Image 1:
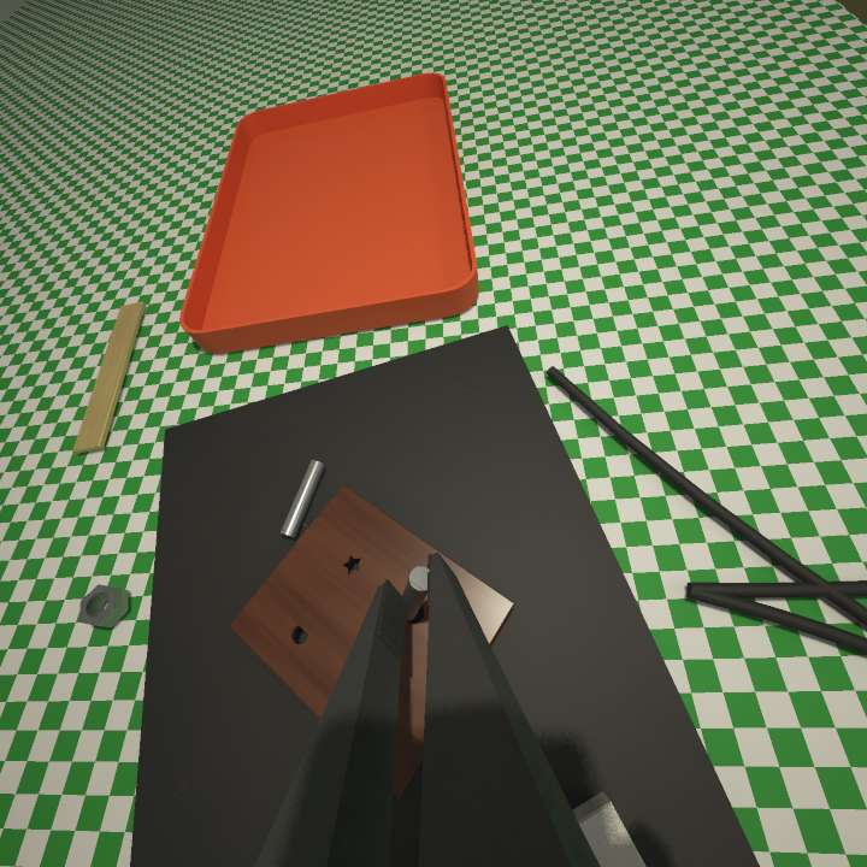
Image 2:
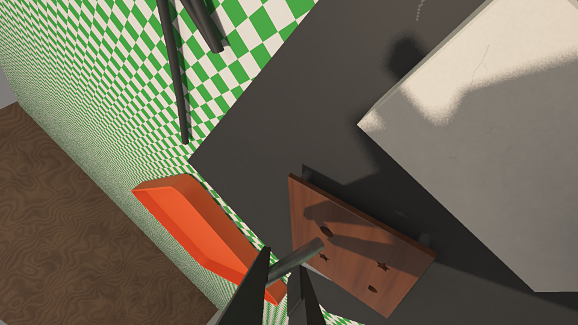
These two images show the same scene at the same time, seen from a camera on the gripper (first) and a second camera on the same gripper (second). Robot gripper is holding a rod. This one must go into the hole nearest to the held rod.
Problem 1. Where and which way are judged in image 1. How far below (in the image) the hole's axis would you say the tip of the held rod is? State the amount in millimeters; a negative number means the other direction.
0.0
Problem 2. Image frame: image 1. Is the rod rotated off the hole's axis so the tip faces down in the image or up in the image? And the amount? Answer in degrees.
7° down
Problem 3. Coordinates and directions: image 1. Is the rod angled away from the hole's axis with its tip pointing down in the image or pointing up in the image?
down
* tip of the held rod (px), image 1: [407, 610]
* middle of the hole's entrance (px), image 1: [413, 612]
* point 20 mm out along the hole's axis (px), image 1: [402, 605]
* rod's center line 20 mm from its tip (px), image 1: [414, 594]
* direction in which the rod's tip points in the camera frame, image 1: [-0.16, 0.59, 0.80]
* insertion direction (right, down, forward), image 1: [0.16, 0.48, 0.86]
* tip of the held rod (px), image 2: [319, 243]
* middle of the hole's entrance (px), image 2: [326, 231]
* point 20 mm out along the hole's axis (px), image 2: [305, 261]
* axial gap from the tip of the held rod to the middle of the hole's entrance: 7.3 mm
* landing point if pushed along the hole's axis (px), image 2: [327, 232]
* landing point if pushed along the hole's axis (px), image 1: [411, 612]
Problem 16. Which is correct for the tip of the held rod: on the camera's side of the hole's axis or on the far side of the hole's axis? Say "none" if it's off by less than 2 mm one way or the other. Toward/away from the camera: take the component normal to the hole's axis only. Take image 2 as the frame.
none
